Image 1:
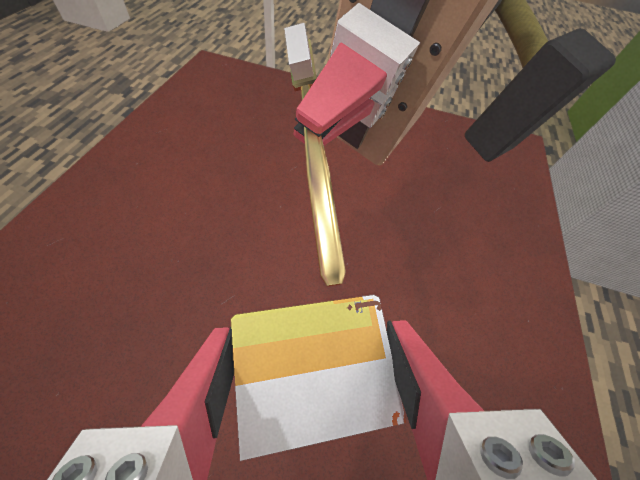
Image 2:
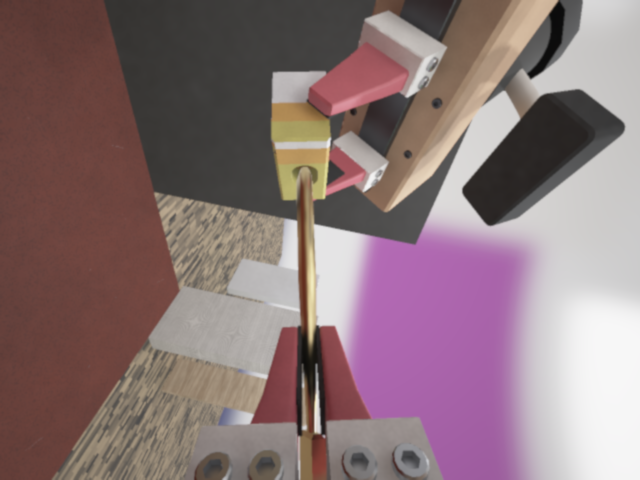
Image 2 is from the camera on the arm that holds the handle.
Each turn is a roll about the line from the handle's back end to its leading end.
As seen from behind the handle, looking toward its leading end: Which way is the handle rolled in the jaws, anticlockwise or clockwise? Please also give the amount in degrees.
Clockwise, 18.4°
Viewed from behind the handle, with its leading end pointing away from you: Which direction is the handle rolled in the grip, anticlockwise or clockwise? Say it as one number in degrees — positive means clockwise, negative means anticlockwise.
18.4
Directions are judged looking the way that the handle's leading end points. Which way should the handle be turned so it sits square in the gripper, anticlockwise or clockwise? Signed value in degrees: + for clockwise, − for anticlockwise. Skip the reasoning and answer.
-18.4
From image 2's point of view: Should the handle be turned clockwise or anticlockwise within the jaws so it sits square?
Anticlockwise
